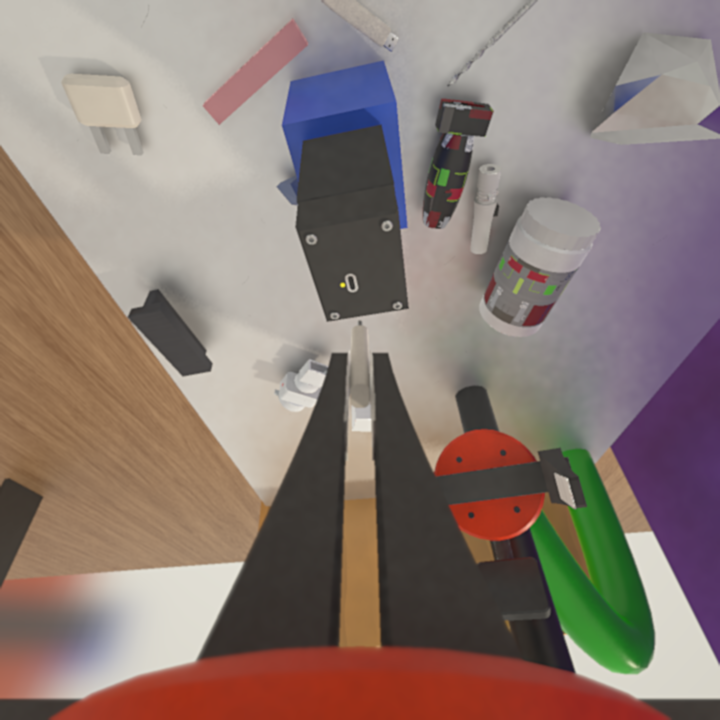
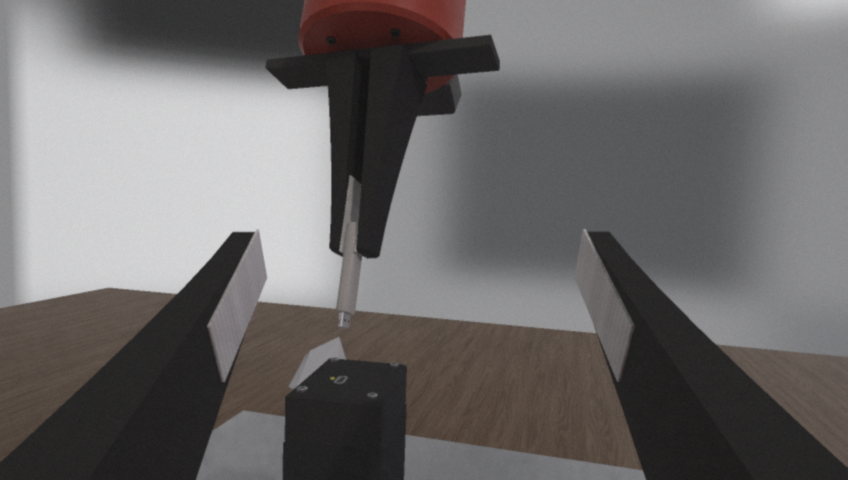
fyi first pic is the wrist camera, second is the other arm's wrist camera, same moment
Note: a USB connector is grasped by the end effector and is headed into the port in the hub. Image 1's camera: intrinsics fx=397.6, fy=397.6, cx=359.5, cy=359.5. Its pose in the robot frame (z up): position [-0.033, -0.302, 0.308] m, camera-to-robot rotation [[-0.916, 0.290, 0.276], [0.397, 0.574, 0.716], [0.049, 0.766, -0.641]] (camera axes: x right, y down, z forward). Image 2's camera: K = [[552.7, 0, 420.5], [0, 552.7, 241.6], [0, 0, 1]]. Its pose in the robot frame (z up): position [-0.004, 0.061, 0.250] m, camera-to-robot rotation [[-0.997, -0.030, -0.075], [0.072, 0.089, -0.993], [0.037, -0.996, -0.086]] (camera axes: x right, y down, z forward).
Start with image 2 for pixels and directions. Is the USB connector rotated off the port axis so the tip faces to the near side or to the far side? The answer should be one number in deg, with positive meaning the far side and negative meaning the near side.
-18

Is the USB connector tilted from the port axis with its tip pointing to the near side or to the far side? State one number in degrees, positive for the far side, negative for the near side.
-18

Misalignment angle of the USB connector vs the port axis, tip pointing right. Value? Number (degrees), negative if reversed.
-6

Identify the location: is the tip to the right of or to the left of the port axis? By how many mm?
Right, 0.5 mm

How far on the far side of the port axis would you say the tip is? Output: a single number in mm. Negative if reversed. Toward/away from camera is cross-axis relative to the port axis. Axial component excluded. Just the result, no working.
-4.8

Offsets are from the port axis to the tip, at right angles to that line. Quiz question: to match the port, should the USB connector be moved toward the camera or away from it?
Away from it

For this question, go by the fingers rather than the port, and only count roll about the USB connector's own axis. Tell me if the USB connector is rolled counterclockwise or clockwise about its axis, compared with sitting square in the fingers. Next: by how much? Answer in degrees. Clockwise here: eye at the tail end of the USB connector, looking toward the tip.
Counterclockwise, 2 deg

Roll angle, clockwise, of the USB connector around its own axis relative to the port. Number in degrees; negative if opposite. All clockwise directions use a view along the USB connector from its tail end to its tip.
+8

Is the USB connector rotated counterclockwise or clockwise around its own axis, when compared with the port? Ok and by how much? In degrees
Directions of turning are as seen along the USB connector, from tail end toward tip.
Clockwise, 8 deg
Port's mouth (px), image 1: [351, 283]
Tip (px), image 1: [359, 328]
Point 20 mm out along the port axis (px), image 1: [353, 312]
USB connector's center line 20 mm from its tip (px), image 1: [359, 351]
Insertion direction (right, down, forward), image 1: [-0.05, -0.77, 0.64]
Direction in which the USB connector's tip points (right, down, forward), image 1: [0.00, -0.52, 0.85]
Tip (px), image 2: [343, 328]
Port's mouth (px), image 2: [341, 379]
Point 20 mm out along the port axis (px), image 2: [342, 337]
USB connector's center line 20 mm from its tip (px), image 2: [349, 284]
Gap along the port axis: 25.7 mm
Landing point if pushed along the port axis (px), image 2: [342, 383]
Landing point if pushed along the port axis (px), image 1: [357, 289]
